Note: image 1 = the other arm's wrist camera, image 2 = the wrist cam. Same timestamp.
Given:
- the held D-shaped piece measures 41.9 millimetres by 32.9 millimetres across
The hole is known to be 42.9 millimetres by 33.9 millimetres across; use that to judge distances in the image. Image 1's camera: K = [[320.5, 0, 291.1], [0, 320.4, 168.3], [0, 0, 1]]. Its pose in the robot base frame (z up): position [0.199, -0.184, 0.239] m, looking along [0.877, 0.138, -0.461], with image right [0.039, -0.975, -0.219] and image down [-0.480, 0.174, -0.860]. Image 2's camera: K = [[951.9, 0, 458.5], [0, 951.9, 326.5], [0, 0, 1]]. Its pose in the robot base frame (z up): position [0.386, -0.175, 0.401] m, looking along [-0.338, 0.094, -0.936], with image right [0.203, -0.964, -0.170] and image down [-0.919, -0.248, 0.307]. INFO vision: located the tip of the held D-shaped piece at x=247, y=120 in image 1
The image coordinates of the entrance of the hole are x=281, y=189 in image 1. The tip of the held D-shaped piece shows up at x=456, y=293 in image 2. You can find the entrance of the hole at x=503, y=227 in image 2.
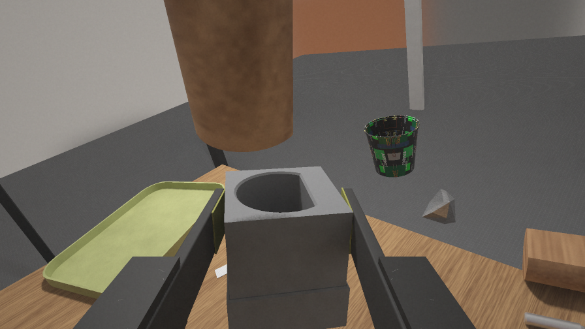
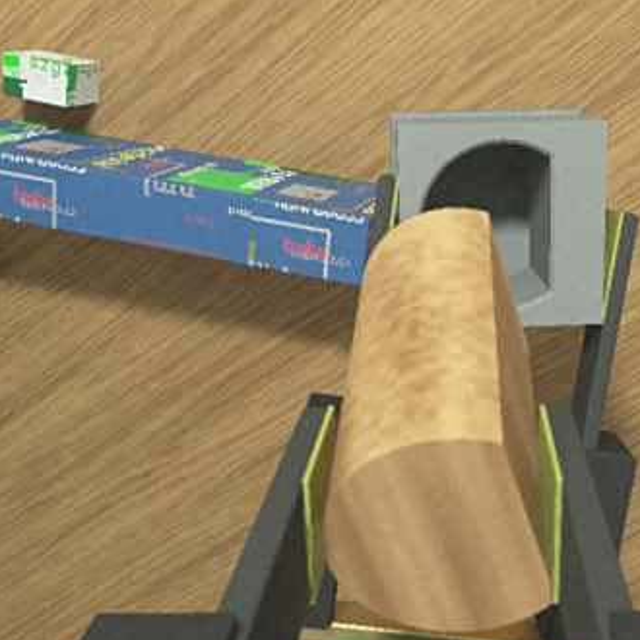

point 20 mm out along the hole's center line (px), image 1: x=281, y=149
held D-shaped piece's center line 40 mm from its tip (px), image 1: x=236, y=14
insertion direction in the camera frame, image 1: [-0.01, 0.93, 0.38]
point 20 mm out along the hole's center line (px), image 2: x=513, y=239
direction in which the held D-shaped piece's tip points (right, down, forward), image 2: [0.00, -0.54, 0.84]
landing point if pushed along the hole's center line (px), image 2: x=446, y=263
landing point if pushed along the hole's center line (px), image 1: x=251, y=200
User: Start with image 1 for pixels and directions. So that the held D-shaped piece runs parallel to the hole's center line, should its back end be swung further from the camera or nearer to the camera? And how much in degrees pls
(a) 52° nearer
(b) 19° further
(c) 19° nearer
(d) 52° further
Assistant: b
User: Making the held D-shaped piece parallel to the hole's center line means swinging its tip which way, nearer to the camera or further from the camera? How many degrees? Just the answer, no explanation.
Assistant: nearer, 19°
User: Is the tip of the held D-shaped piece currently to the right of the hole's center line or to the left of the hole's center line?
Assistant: left
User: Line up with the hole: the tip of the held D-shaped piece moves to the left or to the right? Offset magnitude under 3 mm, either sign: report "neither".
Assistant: right
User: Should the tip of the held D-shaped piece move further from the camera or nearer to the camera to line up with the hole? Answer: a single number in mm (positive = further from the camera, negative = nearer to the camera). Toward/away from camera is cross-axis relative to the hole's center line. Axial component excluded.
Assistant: 10.5
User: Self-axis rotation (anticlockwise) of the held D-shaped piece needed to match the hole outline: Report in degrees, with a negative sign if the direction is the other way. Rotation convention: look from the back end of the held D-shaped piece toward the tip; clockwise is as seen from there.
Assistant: -16
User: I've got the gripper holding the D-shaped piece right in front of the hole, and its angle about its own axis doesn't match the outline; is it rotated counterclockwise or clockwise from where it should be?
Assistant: It's rotated 16° counterclockwise from where it should be.
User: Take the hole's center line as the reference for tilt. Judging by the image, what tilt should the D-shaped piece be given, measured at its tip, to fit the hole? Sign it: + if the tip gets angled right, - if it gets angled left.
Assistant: -3°
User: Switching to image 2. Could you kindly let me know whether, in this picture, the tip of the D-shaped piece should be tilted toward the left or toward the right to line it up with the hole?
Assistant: The tip should be tilted toward the left.
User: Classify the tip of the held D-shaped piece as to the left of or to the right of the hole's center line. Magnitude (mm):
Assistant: left, 14.8 mm
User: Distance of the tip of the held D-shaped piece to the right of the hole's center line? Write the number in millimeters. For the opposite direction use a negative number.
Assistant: -14.8
